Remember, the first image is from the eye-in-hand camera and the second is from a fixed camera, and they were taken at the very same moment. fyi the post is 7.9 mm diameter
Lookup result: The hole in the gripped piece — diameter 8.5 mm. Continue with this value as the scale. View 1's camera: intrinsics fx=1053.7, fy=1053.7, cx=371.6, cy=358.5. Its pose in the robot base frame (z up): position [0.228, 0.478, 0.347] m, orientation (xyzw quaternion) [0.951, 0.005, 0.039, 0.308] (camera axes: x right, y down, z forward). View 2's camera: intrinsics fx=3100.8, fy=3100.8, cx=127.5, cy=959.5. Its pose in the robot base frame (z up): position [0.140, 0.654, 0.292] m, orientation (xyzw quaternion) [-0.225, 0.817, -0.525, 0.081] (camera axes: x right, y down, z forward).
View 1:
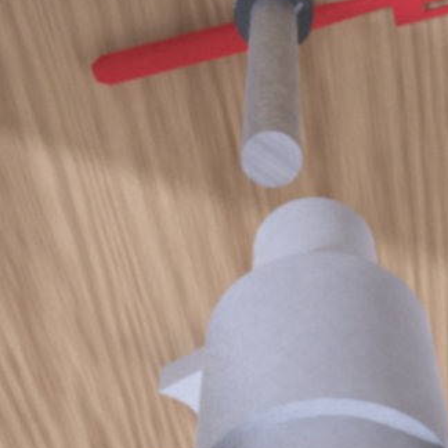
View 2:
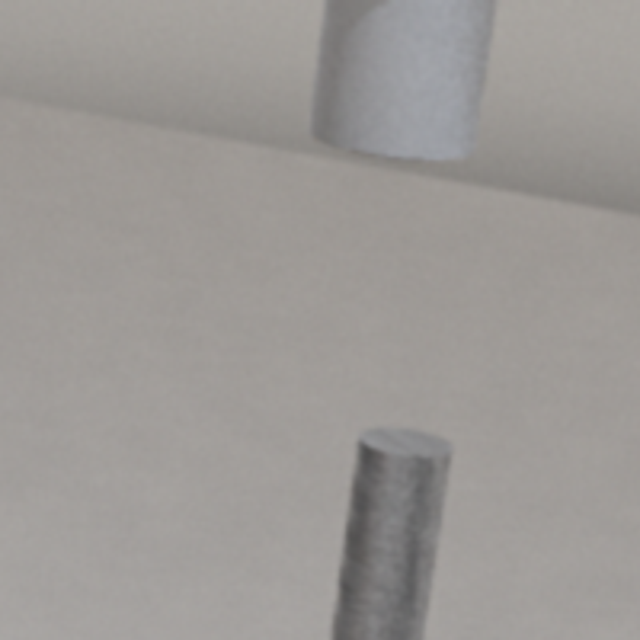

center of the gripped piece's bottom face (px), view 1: (314, 250)
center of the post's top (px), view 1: (271, 159)
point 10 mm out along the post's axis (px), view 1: (271, 195)
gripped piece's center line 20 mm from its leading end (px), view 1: (319, 354)
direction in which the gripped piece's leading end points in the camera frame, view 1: [-0.07, -0.59, 0.81]
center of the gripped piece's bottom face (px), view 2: (390, 143)
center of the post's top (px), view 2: (405, 442)
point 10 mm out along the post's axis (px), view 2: (423, 323)
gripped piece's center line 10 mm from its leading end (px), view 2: (408, 15)
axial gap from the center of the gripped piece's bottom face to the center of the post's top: 23.6 mm
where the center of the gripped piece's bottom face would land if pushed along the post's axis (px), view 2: (351, 429)
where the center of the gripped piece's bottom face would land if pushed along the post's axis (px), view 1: (309, 159)

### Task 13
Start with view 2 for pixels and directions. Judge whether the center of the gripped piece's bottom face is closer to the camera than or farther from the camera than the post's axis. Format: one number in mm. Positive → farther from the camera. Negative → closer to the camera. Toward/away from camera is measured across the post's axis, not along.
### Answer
1.7

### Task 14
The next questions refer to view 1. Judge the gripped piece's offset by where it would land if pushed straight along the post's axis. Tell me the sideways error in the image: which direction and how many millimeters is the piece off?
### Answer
Right, 4.9 mm

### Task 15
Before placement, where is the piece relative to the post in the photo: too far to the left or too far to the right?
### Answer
It's too far to the right.
